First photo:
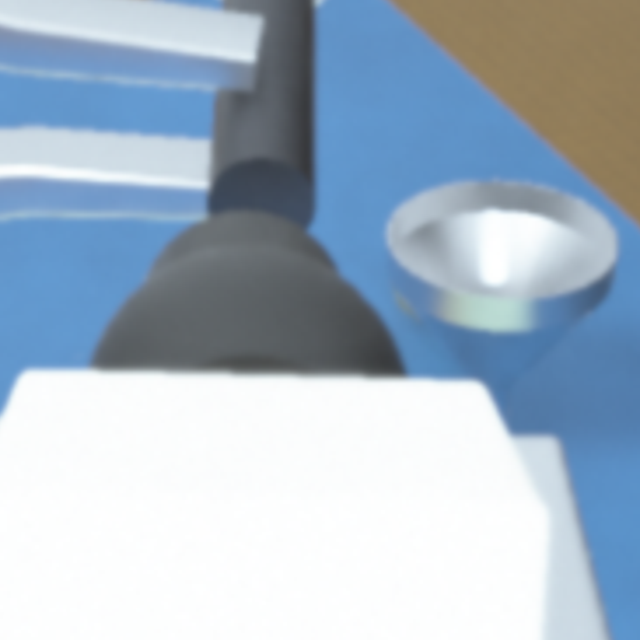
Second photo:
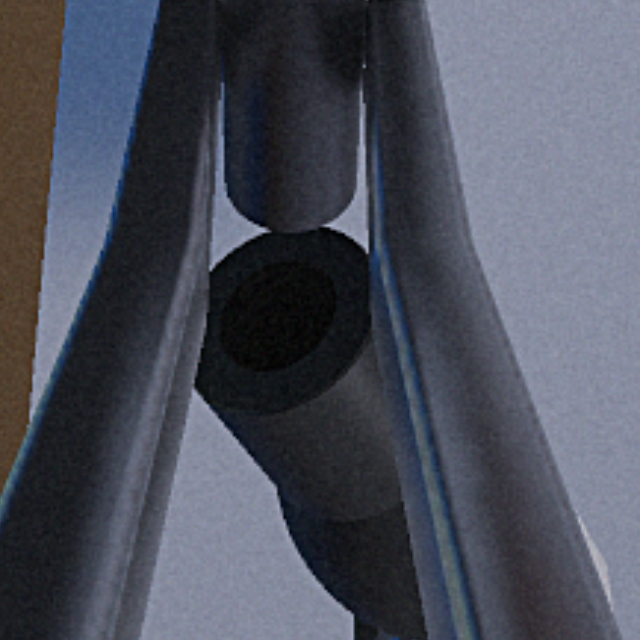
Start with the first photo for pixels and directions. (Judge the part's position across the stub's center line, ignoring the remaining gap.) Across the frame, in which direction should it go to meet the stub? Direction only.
right
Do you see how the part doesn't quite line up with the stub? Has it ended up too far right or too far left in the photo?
It's ended up too far left.
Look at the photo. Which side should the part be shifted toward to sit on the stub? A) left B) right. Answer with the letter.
B
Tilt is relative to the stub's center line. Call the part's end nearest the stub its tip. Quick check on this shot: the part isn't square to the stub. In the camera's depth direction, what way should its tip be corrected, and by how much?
Toward the camera, 23°
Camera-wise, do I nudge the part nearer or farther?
nearer
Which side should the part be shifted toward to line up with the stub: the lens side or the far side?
the lens side
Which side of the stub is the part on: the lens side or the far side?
the far side
